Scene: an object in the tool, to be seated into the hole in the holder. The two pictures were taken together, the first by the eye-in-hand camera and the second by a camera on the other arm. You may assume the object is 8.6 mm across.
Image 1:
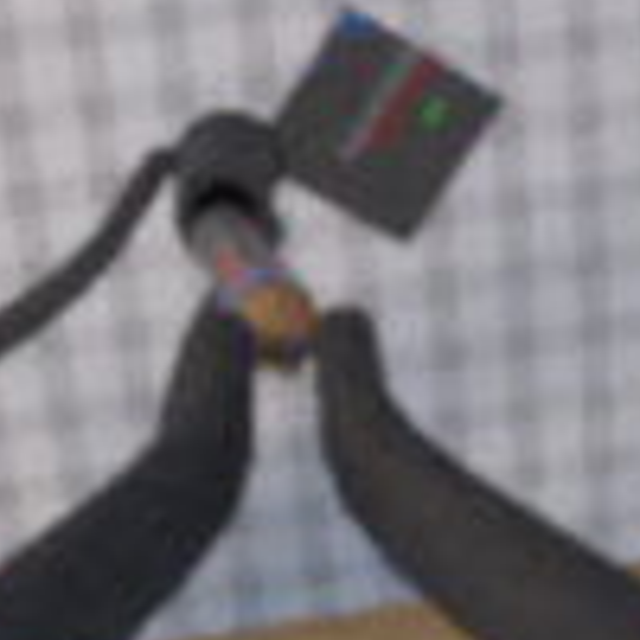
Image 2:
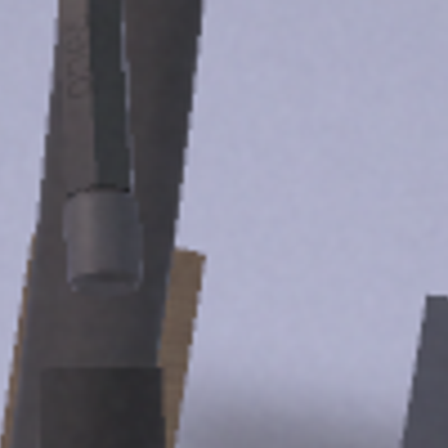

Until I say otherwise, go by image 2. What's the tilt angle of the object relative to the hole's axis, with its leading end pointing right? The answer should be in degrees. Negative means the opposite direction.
2

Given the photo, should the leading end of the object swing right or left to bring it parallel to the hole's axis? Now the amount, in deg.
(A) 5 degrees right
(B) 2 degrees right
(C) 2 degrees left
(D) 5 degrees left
C

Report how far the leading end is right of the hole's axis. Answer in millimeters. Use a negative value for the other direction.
0.9

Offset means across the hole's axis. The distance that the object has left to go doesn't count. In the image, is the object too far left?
No

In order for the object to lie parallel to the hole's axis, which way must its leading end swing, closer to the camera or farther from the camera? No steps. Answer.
farther

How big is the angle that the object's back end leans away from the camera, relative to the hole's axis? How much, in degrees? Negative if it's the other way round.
11
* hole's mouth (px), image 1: [223, 213]
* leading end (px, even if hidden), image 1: [223, 240]
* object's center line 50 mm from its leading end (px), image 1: [244, 276]
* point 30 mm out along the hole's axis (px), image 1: [218, 271]
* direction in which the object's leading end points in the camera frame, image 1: [-0.11, -0.12, 0.99]
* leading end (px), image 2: [106, 289]
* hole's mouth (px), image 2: [99, 367]
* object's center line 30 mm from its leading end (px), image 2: [93, 52]
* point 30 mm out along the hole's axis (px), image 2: [96, 112]
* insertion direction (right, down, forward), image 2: [0.01, 0.99, 0.12]
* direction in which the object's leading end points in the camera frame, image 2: [0.06, 1.00, -0.07]
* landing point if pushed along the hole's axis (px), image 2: [107, 367]
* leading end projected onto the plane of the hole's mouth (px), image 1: [224, 223]

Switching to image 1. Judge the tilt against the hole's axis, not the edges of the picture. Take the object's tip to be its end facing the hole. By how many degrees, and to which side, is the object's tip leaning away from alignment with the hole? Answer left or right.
4 degrees, left

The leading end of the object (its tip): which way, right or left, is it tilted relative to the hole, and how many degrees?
Left, 4°
